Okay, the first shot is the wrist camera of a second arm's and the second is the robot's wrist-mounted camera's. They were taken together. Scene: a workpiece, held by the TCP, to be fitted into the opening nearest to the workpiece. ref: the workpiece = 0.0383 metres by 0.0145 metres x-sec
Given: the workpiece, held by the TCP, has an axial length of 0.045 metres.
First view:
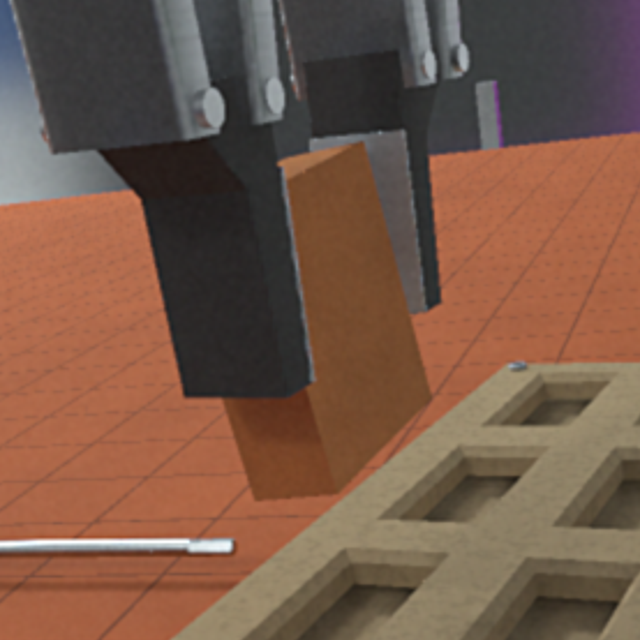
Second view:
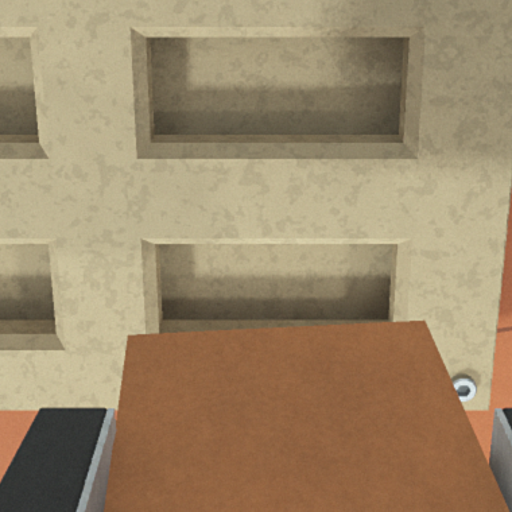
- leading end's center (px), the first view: x=348, y=447
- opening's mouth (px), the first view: x=343, y=602
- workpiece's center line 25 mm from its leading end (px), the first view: x=306, y=300
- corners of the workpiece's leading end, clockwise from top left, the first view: x=254, y=501, x=357, y=407, x=432, y=398, x=337, y=494
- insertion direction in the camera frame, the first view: [0.14, 0.95, 0.29]
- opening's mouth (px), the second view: x=276, y=295
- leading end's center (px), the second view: x=277, y=371
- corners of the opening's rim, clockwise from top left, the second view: x=153, y=249, x=399, y=249, x=394, y=340, x=157, y=340
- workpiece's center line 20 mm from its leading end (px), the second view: x=296, y=504
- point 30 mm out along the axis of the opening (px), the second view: x=280, y=415
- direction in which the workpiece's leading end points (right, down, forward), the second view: [-0.08, -0.38, 0.92]
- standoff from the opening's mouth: 27.6 mm
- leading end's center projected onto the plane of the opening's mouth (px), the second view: x=274, y=269
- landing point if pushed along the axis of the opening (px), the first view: x=370, y=603
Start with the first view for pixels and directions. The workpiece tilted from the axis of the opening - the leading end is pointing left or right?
right
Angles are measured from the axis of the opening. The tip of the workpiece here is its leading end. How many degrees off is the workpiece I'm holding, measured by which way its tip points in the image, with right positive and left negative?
8°
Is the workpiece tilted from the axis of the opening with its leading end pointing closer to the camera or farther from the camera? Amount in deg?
farther, 1°
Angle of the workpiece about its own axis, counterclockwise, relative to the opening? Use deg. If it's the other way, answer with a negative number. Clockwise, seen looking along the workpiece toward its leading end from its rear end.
0
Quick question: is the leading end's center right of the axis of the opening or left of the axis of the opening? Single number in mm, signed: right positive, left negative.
4.5
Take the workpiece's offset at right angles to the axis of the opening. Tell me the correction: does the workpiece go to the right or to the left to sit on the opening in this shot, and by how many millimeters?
To the left, 4.5 millimeters
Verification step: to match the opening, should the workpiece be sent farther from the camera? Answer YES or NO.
YES
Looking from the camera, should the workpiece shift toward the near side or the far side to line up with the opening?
Far side
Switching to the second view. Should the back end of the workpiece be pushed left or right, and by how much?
Left, 4°
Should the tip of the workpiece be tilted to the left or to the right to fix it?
The tip should be tilted to the right.
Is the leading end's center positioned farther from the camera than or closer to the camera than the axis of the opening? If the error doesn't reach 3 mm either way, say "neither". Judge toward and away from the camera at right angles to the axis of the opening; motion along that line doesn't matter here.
closer
